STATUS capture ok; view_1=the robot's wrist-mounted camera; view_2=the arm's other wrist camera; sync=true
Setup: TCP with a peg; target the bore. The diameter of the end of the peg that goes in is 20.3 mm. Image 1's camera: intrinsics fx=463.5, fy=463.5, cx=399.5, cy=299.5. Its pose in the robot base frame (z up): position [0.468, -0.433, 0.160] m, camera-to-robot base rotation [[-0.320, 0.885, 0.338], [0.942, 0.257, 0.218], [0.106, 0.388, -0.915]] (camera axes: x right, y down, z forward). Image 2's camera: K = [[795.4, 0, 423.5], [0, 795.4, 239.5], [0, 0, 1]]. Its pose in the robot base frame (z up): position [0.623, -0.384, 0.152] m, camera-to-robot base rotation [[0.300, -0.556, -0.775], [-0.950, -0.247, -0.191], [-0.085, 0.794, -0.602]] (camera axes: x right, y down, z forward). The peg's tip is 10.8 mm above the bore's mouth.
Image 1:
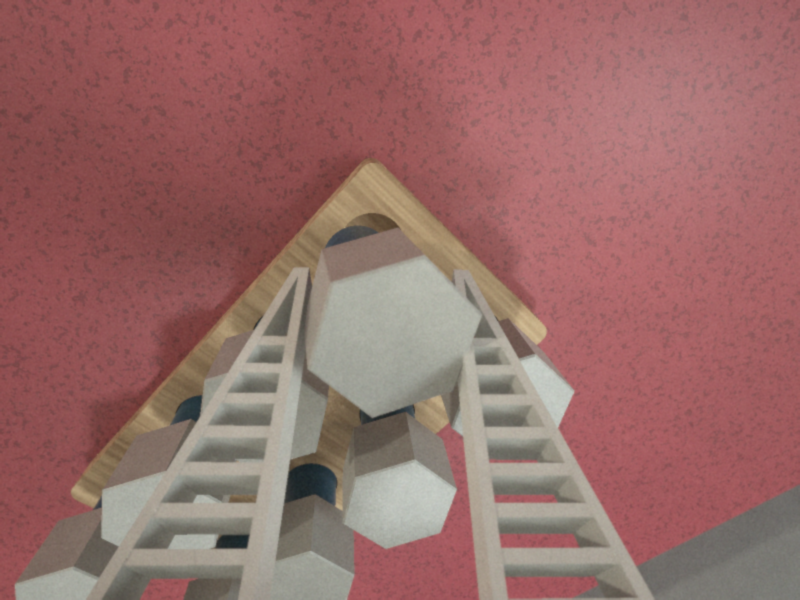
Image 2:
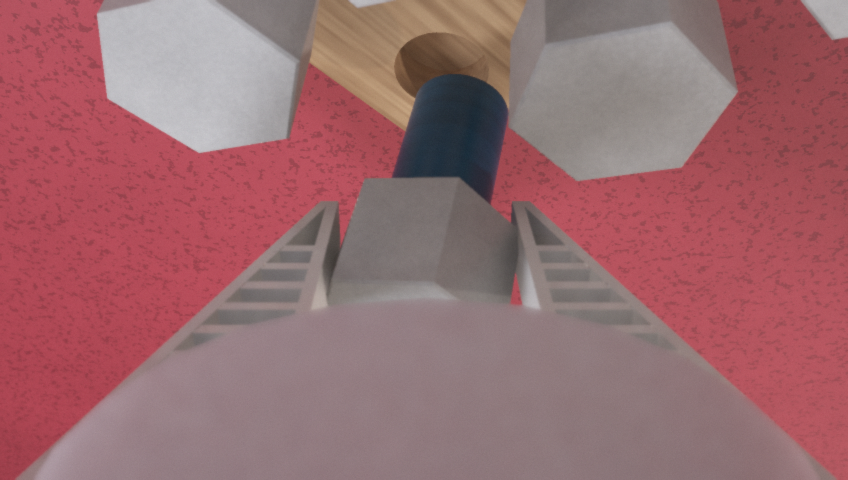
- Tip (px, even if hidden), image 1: (356, 257)
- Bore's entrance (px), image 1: (372, 245)
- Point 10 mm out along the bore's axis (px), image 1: (374, 254)
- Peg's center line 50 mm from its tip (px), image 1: (389, 325)
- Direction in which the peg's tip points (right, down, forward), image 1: [-0.22, -0.37, 0.90]
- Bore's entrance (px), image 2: (441, 70)
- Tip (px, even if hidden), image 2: (462, 103)
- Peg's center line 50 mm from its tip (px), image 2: (414, 296)
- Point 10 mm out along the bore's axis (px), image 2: (438, 101)
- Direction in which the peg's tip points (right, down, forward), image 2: [0.20, -0.79, 0.58]
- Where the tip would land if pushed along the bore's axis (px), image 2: (465, 70)
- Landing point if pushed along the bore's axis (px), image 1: (355, 247)
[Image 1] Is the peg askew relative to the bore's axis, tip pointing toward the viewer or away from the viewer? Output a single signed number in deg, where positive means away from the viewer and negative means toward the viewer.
0
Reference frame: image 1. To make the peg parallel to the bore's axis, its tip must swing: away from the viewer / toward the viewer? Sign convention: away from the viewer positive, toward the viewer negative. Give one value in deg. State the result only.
0
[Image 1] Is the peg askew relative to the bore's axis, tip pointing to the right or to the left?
Left
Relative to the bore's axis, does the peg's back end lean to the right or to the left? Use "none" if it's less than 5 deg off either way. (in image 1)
Right
